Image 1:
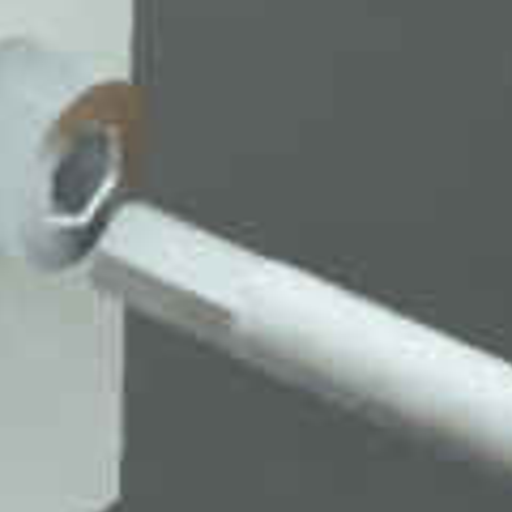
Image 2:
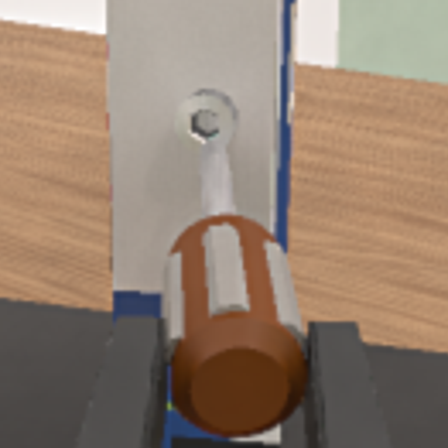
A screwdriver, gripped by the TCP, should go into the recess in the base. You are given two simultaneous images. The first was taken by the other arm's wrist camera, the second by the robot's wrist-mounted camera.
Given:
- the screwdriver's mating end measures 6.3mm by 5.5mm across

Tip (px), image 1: (110, 242)
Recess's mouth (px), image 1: (84, 176)
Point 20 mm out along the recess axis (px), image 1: (360, 309)
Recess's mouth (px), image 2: (204, 124)
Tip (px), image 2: (212, 152)
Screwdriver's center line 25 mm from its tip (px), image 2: (217, 195)
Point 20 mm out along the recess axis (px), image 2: (190, 144)
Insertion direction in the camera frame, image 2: [0.11, -0.39, 0.92]
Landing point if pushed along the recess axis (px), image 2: (212, 152)
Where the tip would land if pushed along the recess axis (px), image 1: (102, 238)
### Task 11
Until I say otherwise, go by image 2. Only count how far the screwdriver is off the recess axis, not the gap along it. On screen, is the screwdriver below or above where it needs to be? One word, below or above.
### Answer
below
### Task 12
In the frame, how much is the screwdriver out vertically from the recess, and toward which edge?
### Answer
5.7 mm, toward the bottom edge
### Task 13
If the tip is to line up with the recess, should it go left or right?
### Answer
Left
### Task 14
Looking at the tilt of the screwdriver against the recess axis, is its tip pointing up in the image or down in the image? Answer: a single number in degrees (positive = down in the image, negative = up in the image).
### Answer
-7
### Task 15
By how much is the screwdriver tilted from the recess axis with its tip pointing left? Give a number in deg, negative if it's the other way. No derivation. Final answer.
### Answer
10
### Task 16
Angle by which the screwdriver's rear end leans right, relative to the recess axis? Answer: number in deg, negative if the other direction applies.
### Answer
10
